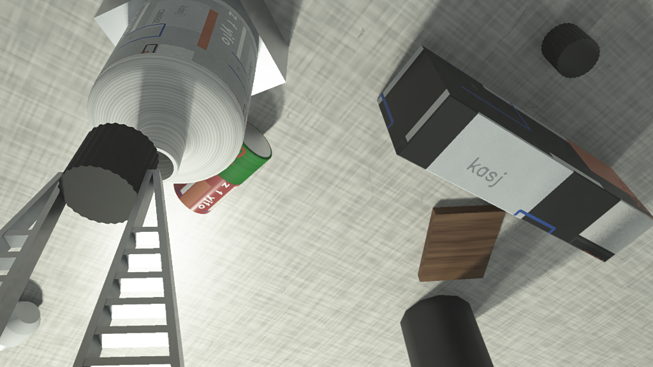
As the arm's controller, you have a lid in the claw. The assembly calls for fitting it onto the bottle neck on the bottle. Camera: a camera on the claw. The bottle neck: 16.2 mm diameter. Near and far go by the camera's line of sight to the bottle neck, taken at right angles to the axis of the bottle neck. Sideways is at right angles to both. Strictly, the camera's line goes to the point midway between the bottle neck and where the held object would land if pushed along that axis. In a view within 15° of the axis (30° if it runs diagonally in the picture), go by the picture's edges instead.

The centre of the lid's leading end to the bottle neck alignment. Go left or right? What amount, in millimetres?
right, 9.5 mm
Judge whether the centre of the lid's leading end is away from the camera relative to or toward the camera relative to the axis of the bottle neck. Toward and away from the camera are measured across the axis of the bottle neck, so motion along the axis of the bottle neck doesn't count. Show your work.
Leading end at [122, 152], bottle neck at [152, 165]
Gap along the axis ≈ 9.6 mm
Pushed straight on, it lands at [131, 132]
Its miss has a component of 23.3 px toward the camera
Scale that way ≈ 2.39 px/mm
Offset = 23.3 / 2.39 = 9.7 mm
Final answer: toward
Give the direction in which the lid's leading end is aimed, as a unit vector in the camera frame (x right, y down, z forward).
[0.04, -0.66, 0.75]
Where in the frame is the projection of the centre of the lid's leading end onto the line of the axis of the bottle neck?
[145, 185]
